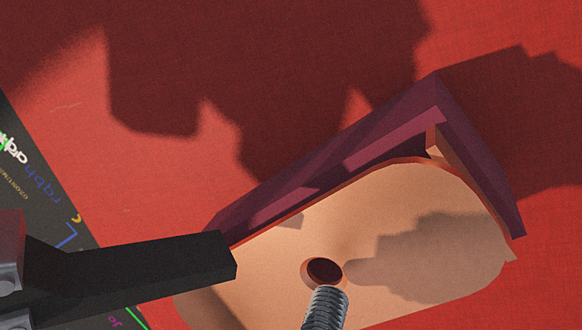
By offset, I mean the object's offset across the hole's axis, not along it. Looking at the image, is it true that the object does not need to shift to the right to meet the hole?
Yes
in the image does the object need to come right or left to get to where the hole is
left
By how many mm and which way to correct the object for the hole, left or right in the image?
4.5 mm left
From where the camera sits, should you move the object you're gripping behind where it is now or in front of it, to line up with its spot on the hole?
Behind
